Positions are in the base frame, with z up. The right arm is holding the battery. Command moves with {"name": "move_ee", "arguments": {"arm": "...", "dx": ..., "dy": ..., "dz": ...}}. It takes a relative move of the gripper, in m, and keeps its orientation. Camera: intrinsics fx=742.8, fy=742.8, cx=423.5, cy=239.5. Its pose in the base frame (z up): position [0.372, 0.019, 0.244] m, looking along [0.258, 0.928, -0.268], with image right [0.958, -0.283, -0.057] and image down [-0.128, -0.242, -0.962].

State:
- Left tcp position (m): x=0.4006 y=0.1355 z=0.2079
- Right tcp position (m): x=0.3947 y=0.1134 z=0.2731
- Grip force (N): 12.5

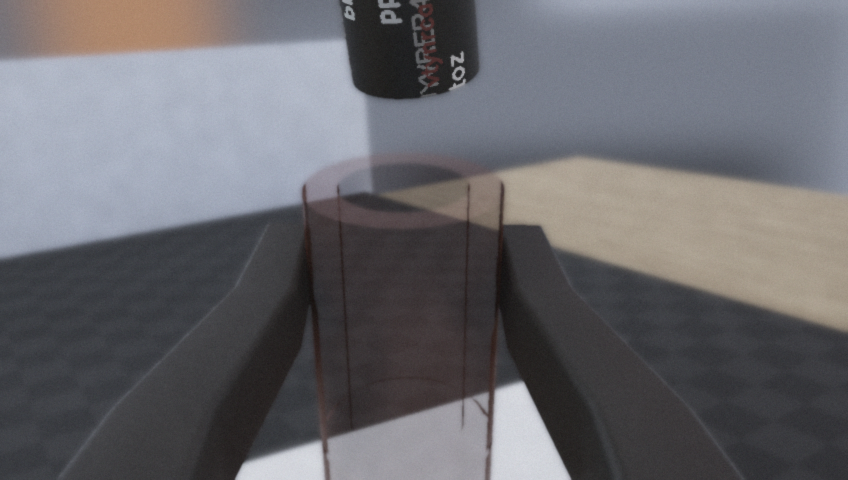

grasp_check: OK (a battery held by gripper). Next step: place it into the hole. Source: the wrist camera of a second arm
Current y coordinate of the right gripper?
0.1134
